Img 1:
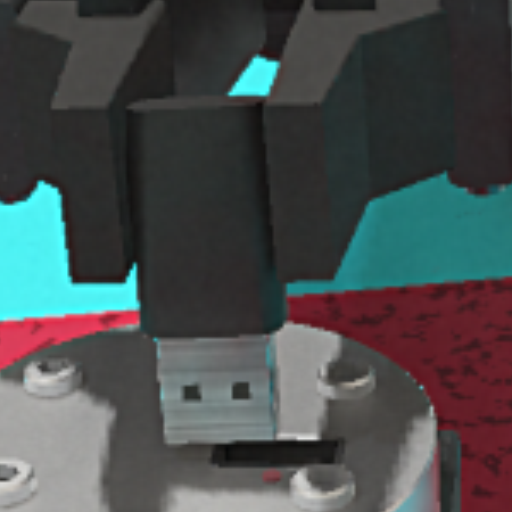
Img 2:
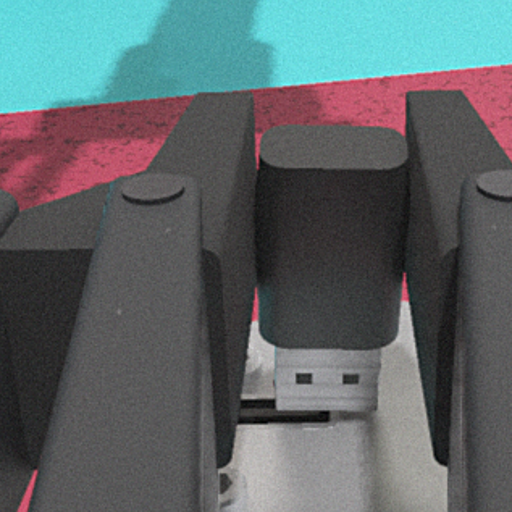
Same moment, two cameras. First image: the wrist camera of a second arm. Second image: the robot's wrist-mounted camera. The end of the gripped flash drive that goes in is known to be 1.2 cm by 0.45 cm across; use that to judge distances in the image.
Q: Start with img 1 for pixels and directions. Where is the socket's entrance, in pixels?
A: (278, 451)
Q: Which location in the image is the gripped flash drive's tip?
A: (223, 437)
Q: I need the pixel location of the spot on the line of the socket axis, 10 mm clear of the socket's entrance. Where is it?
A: (273, 369)
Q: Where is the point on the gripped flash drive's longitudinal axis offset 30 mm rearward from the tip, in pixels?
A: (201, 162)
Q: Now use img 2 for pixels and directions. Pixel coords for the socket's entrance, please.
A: (278, 411)
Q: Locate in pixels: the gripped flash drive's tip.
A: (326, 396)
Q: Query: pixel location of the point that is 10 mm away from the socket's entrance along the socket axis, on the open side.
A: (274, 340)
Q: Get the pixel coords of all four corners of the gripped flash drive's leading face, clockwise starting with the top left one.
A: (276, 381), (375, 382), (377, 412), (275, 411)
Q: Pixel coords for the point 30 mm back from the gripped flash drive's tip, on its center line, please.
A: (332, 198)
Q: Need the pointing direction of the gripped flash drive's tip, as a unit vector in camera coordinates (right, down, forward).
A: [-0.02, 0.81, 0.58]
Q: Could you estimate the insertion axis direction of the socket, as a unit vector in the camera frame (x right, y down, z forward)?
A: [0.03, 0.92, 0.40]
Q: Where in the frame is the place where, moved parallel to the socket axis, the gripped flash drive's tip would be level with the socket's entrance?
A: (326, 409)
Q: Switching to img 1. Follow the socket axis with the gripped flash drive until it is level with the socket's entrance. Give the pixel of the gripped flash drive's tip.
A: (224, 451)
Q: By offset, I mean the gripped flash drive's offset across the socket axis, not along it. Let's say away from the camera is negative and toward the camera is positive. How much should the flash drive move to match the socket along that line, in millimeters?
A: +0.9 mm
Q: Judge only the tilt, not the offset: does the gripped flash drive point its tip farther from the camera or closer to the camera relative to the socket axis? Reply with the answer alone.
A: closer
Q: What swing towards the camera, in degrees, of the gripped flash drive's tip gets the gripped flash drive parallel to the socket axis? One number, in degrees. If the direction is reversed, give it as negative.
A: -13
